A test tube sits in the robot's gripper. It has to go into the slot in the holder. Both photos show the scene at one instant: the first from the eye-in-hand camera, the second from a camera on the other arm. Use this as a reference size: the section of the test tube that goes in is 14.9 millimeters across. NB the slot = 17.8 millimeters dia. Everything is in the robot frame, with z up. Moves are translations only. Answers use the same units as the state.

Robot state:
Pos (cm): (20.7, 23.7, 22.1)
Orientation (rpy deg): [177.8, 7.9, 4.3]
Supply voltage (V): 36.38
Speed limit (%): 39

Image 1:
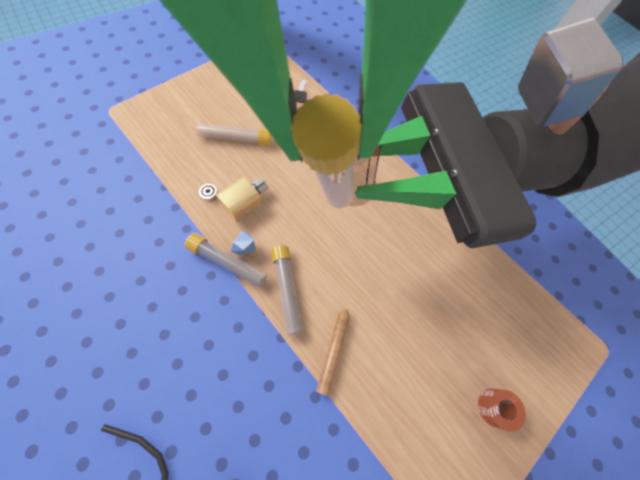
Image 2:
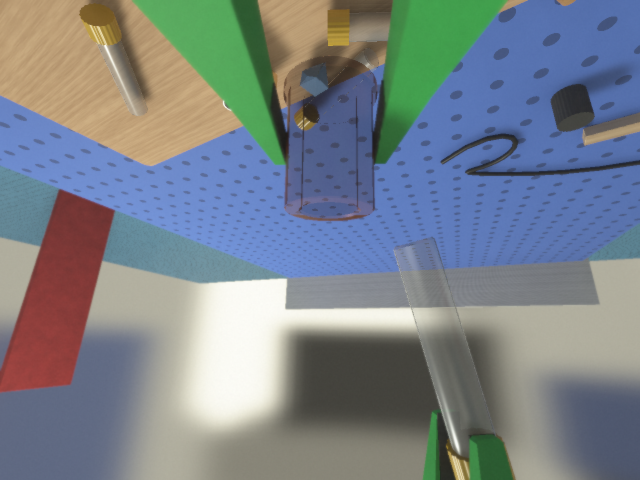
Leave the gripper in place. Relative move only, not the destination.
(0.0, 0.0, 0.0)
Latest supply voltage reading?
36.38 V
